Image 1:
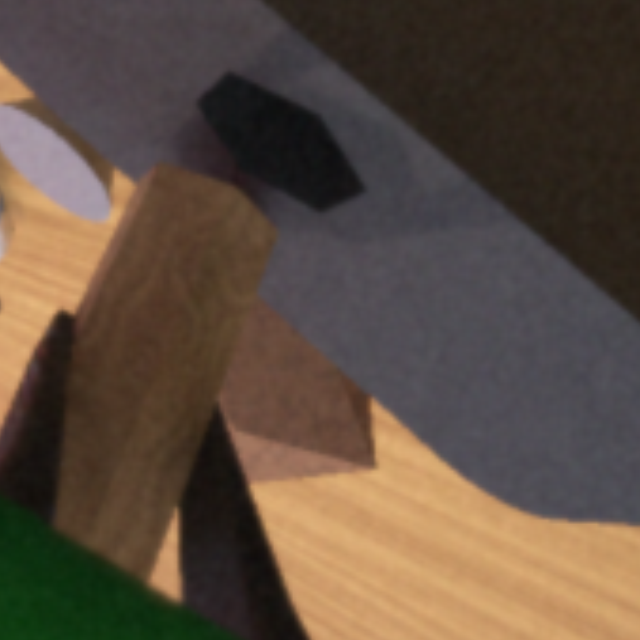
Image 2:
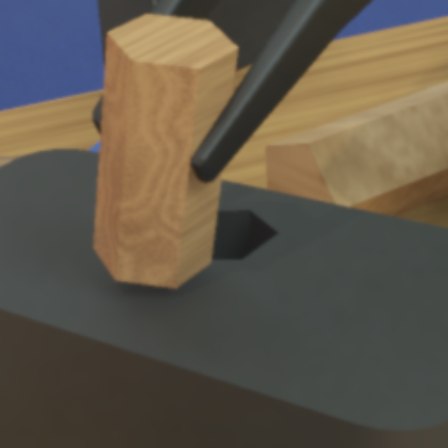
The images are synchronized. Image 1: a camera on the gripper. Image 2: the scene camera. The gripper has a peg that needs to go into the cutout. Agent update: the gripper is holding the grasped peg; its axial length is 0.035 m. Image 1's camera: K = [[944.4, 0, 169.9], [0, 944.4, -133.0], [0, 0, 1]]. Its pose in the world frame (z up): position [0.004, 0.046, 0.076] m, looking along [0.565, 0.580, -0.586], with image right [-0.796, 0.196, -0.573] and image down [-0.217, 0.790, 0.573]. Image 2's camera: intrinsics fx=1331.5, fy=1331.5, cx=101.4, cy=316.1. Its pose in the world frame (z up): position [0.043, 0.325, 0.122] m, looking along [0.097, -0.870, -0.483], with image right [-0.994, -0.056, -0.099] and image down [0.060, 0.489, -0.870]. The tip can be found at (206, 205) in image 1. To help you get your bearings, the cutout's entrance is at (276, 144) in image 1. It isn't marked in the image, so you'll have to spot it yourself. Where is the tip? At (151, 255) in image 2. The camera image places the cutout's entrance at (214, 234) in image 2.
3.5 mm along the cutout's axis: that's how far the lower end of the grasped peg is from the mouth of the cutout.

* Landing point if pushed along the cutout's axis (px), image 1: (222, 182)
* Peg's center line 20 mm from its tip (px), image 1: (132, 378)
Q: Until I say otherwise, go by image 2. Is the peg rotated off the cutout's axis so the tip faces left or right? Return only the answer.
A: Left
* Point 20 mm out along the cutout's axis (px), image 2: (206, 118)
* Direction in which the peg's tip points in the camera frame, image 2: [-0.06, 0.81, 0.59]
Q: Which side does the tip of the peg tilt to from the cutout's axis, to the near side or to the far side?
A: Far side
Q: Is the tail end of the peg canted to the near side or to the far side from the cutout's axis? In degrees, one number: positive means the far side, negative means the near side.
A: -7
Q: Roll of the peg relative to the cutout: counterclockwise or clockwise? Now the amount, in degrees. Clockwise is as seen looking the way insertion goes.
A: 0°
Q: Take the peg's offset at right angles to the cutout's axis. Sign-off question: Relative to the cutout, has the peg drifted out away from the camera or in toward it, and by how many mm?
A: In toward the camera, 13 mm
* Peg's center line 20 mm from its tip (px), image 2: (162, 139)
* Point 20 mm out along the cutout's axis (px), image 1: (167, 304)
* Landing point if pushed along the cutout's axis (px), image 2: (153, 275)
